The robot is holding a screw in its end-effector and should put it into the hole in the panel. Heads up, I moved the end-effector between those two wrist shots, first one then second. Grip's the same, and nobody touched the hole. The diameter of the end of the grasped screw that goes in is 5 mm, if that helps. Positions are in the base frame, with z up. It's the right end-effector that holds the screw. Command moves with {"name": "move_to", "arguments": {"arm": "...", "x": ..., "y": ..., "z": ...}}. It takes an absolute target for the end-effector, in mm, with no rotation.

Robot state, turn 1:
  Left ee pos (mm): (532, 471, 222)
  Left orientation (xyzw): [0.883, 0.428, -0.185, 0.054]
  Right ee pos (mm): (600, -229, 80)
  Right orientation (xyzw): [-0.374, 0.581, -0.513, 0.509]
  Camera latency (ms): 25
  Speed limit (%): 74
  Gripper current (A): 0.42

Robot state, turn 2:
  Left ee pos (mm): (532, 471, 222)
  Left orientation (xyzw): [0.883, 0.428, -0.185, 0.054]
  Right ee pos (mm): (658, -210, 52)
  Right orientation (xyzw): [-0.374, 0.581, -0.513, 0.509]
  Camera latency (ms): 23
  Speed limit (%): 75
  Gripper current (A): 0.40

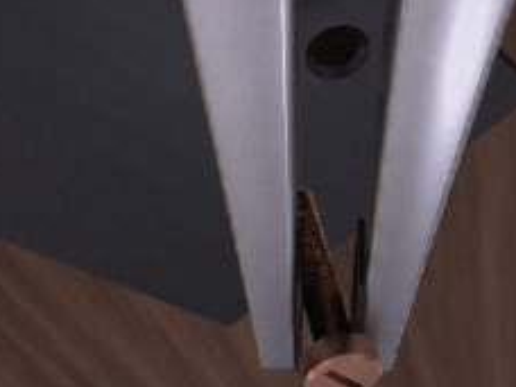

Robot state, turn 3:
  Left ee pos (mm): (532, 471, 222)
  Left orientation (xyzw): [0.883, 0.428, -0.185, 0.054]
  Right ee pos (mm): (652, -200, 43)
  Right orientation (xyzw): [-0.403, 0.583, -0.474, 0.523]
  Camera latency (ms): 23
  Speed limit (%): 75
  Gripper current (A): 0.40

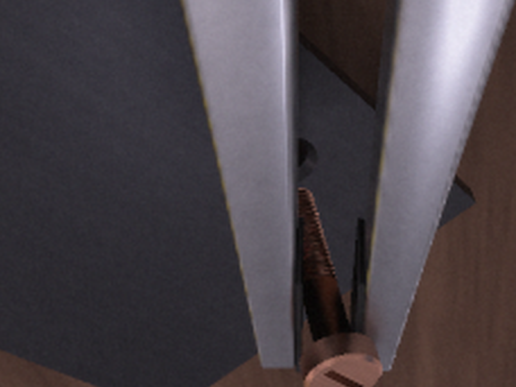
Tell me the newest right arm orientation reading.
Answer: [-0.403, 0.583, -0.474, 0.523]

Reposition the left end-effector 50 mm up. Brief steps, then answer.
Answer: Now at (532, 471, 222)
Move by (0, 0, 50)
x: 532 + 0 = 532
y: 471 + 0 = 471
z: 222 + 50 = 272
Answer: {"name": "move_to", "arguments": {"arm": "left", "x": 532, "y": 471, "z": 272}}

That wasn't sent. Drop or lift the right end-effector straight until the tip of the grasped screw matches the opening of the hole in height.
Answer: {"name": "move_to", "arguments": {"arm": "right", "x": 652, "y": -200, "z": 37}}

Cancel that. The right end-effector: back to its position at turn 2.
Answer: {"name": "move_to", "arguments": {"arm": "right", "x": 658, "y": -210, "z": 52}}
